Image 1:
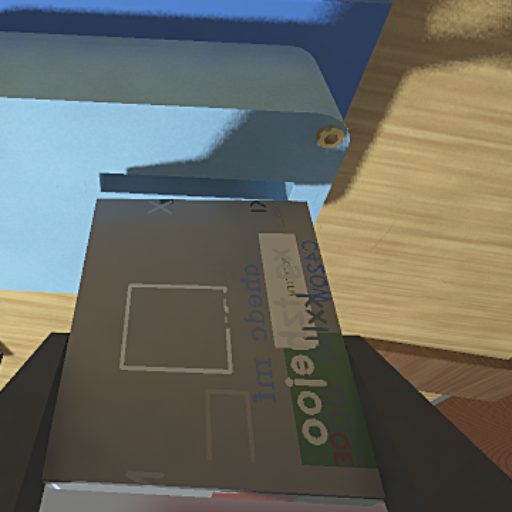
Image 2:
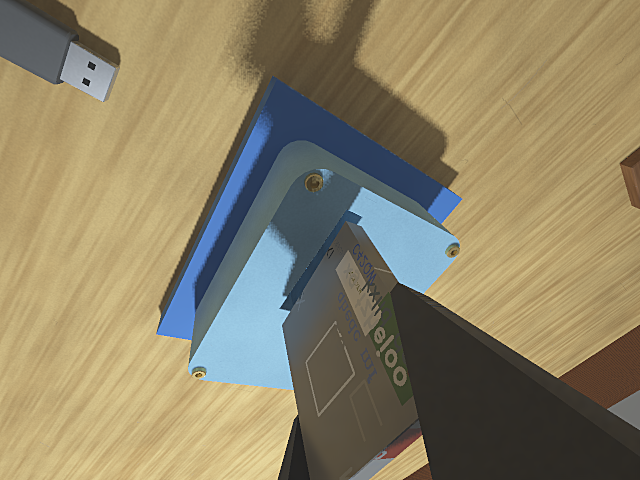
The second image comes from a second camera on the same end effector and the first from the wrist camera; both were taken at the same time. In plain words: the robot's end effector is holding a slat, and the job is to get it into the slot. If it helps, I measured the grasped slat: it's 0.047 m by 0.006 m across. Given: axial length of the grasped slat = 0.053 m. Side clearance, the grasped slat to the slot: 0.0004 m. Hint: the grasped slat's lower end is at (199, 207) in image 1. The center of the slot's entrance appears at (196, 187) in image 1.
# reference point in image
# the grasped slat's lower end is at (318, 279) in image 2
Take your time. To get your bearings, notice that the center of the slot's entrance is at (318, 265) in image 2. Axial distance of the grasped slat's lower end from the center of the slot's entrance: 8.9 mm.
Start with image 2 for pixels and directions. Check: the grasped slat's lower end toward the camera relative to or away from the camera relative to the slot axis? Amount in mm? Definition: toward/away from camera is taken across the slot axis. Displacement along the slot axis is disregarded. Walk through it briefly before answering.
Image 2: leading end at (318, 279), slot at (318, 265)
Image 1: leading end at (199, 207), slot at (196, 187)
Let g be the gap along the axis, d the offset away from image 2's camera, and s the offset to the right in image 2
s ≈ -1.6 mm
In image 2 it looks 4.3 mm out along the axis: 0.66 g + 0.75 d + 0.01 s = 4.3
In image 1 it looks 0.6 mm across the axis (right is positive): -0.78 d + 0.63 s = 0.6
Solving: g = 8.9 mm, d = -2.1 mm
Answer: Toward, 2.1 mm
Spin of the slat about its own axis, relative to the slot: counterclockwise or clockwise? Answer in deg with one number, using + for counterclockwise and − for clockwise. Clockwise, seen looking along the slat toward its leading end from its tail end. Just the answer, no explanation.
4
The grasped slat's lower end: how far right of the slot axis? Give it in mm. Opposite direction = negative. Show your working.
Leading end at (318, 279), slot at (318, 265)
Gap along the axis ≈ 8.9 mm
Pushed straight in, it lands at (312, 263)
Its miss has a component of 4.4 px left
Scale that way ≈ 2.76 px/mm
Offset = 4.4 / 2.76 = 1.6 mm
Answer: -1.6
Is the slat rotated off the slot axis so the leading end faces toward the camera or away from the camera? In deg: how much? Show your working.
If it were straight, the slat would be seen about 44° from end-on
It's seen about 45° from end-on
Its tail end leans 45 - 44 = 1° away from the camera, so its leading end points toward the camera
Answer: Toward, 1°
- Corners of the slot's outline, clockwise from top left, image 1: (99, 173), (295, 183), (288, 201), (101, 192)
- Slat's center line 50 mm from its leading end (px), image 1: (207, 468)
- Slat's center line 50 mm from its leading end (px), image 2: (376, 443)
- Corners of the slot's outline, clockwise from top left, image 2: (346, 209), (362, 217), (294, 312), (279, 308)
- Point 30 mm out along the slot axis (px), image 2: (342, 331)
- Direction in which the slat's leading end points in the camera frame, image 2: [-0.24, -0.57, 0.79]
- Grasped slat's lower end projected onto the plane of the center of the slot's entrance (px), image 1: (198, 180)
